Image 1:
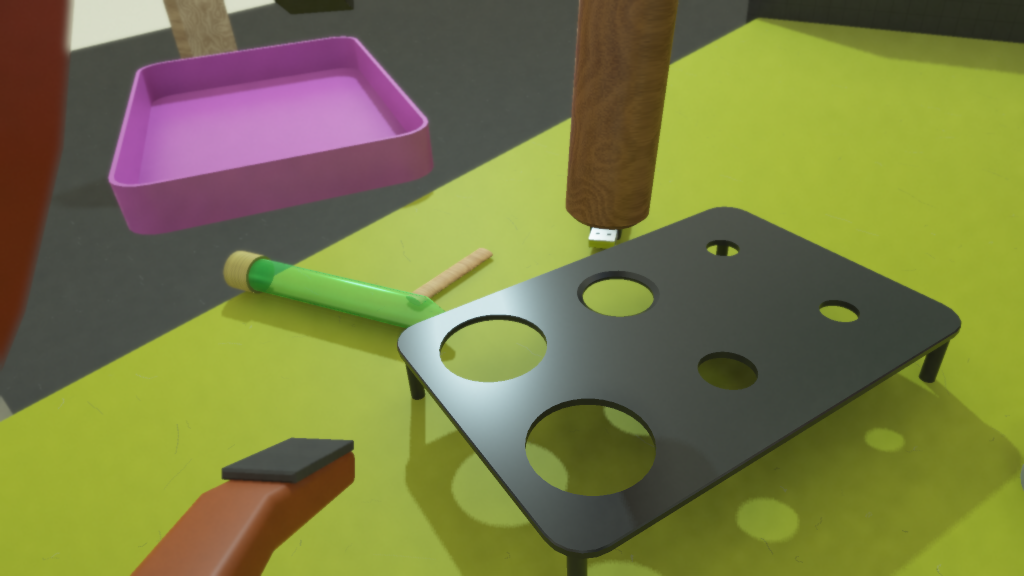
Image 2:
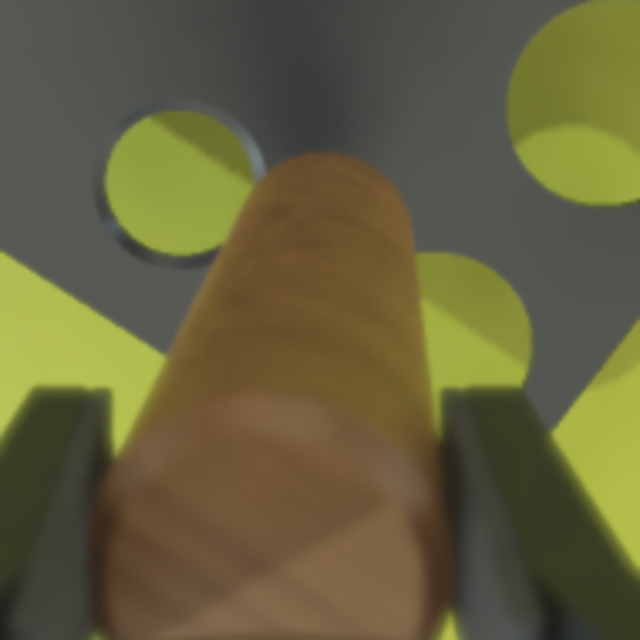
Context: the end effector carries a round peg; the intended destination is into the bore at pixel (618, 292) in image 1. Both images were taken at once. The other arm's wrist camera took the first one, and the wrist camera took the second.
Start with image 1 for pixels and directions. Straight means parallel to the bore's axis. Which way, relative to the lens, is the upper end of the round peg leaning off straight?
Away from the lens
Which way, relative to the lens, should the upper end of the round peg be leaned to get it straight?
Toward the lens
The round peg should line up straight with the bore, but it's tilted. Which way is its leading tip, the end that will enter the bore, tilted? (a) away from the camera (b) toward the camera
b
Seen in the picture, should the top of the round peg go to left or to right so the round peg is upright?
left
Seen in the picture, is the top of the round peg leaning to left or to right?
right
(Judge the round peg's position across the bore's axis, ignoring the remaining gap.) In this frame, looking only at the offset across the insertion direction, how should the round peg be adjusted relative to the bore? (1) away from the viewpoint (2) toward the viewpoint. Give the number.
1
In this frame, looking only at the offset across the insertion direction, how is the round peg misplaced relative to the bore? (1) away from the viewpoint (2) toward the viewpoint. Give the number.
2
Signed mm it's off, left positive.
4.4 mm
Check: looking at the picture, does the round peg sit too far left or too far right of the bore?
Too far left
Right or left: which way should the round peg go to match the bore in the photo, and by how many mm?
Right, 4.4 mm
